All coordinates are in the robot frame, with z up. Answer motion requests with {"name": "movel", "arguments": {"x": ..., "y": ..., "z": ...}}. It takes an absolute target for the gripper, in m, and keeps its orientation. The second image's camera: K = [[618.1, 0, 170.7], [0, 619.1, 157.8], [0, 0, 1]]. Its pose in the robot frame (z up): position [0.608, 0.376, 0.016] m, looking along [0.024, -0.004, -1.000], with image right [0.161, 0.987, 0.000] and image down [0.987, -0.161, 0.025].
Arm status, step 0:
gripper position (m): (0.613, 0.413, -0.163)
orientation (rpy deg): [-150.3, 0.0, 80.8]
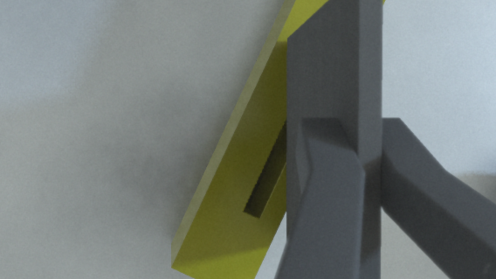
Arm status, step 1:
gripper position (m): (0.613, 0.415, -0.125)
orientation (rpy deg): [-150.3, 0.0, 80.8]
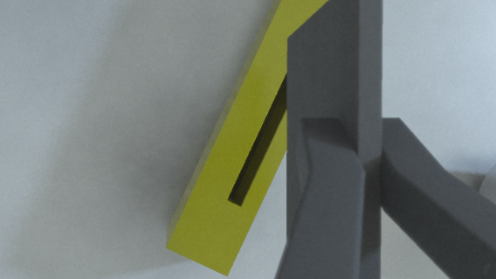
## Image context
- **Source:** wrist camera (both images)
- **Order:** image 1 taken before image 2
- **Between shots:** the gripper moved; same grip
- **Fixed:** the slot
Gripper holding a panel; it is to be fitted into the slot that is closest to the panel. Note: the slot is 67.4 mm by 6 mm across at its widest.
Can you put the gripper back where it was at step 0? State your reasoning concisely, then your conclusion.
Now at (0.613, 0.415, -0.125)
Move by (0.000, -0.002, -0.038)
x: 0.613 + 0.000 = 0.613
y: 0.415 - 0.002 = 0.413
z: -0.125 - 0.038 = -0.163
Final answer: {"name": "movel", "arguments": {"x": 0.613, "y": 0.413, "z": -0.163}}
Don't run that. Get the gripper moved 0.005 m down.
{"name": "movel", "arguments": {"x": 0.613, "y": 0.415, "z": -0.130}}
